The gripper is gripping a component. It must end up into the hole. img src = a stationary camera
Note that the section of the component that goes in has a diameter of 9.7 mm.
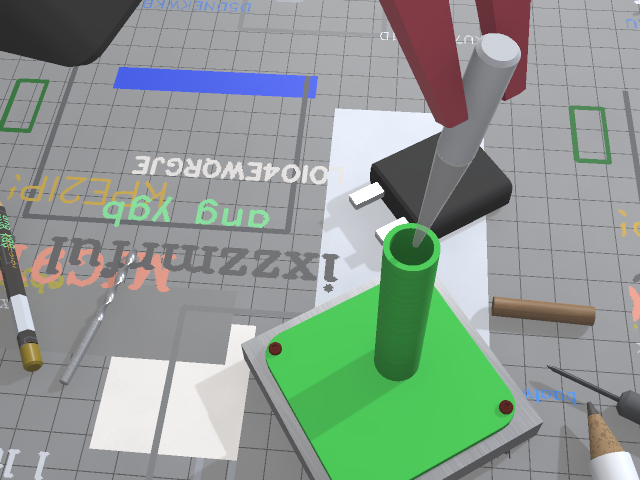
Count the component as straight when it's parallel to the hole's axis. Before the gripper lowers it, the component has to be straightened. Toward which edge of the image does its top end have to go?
Left
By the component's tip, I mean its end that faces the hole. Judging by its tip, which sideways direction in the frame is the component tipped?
Left
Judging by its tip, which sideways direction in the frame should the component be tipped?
Right
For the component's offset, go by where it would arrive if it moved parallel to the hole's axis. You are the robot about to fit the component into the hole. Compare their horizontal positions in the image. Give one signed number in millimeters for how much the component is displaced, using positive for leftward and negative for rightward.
-1 mm
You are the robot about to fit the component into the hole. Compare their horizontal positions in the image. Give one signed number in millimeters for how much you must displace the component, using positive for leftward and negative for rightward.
+1 mm
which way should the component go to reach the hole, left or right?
left
